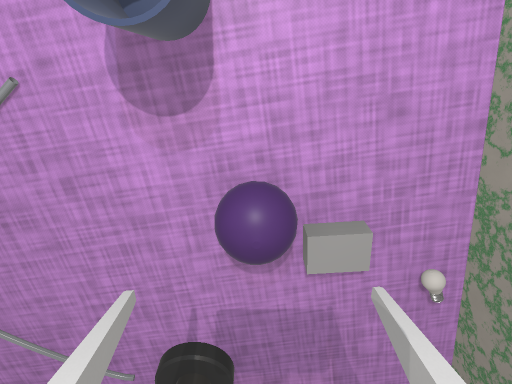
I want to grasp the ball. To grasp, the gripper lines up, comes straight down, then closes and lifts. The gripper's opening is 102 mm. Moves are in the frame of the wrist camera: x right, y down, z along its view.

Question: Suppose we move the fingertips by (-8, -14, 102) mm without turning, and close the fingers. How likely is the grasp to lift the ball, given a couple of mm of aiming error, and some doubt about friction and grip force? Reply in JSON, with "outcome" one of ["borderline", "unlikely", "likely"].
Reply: {"outcome": "borderline"}

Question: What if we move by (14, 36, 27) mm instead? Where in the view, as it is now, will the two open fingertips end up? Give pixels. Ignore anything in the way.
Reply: (182, 346) and (377, 343)

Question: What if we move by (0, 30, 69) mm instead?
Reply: (177, 304) and (331, 302)

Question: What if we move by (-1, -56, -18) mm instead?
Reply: (111, 159) and (388, 157)

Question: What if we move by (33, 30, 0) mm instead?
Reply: (212, 365) and (448, 361)

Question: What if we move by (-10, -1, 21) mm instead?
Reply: (133, 277) and (336, 274)

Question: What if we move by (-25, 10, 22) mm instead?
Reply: (103, 299) and (305, 296)

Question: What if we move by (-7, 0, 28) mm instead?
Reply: (144, 276) and (337, 273)
